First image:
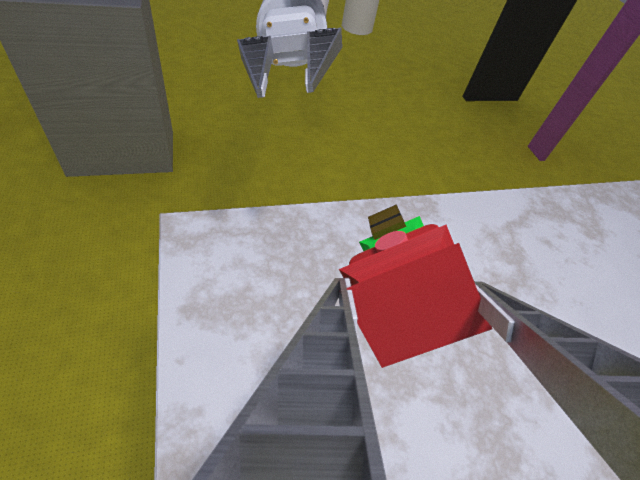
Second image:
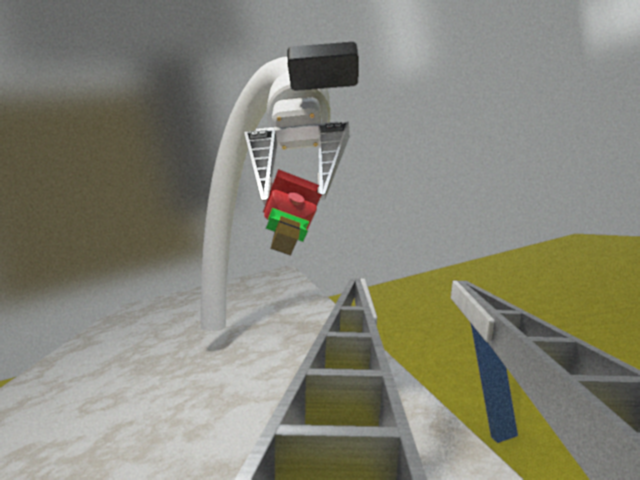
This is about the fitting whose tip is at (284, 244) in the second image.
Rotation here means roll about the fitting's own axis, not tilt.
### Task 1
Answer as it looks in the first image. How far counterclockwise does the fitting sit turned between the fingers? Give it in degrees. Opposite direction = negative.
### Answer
28
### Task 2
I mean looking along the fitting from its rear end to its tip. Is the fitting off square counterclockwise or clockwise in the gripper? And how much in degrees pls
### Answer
28° counterclockwise
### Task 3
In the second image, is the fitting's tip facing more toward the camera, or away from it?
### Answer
Toward
